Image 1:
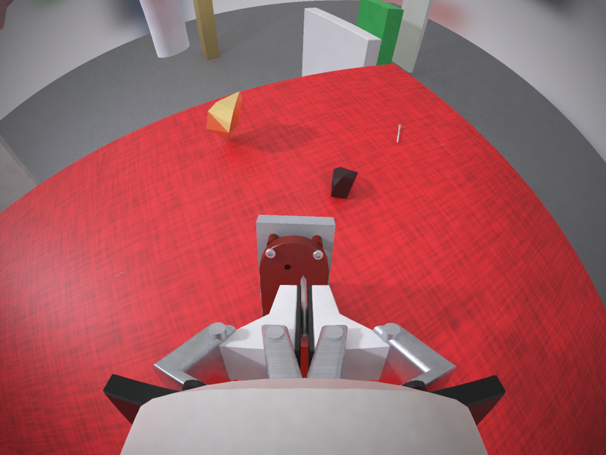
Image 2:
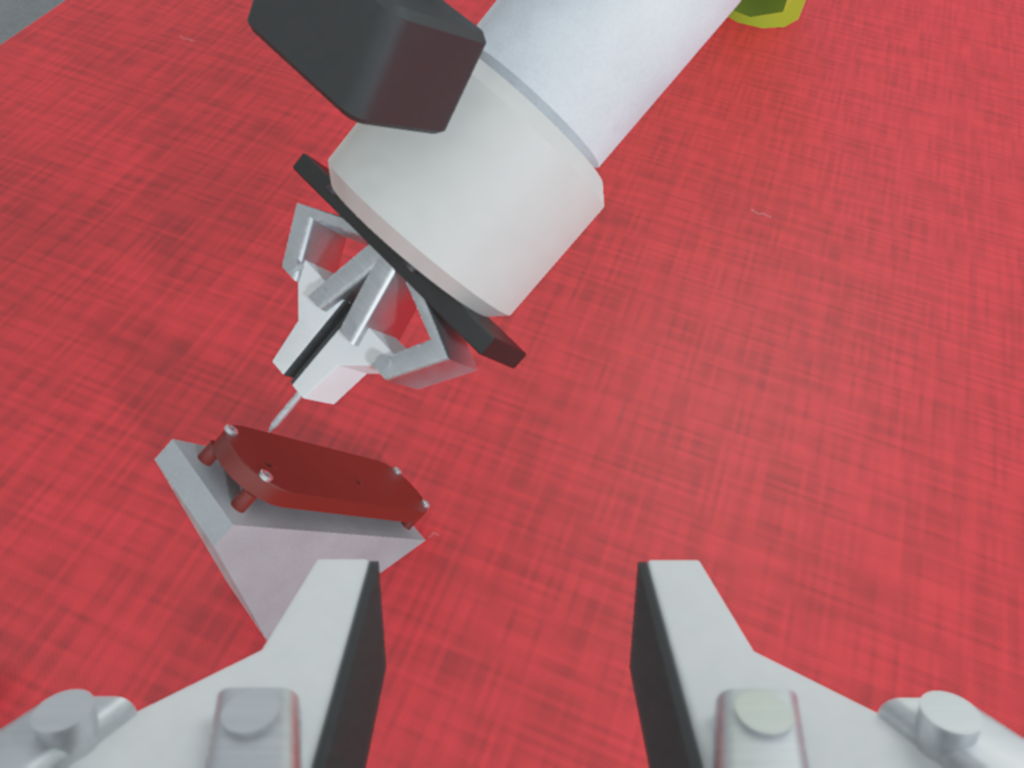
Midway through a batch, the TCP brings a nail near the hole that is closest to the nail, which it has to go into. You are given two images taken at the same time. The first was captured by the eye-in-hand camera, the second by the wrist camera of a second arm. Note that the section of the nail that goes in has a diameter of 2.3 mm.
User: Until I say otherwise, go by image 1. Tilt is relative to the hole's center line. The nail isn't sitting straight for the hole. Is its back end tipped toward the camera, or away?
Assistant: Toward
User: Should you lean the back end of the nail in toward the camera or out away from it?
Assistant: away
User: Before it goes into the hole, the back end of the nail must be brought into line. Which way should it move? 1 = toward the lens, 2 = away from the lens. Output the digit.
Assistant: 2
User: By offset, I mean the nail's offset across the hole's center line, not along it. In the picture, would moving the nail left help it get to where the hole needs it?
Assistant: Yes
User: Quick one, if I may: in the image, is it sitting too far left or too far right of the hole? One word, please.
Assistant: right
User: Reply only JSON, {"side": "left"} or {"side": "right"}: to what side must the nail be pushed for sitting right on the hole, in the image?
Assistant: {"side": "left"}
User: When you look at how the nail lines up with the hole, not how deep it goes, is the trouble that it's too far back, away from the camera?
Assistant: No
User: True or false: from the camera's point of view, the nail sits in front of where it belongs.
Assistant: True
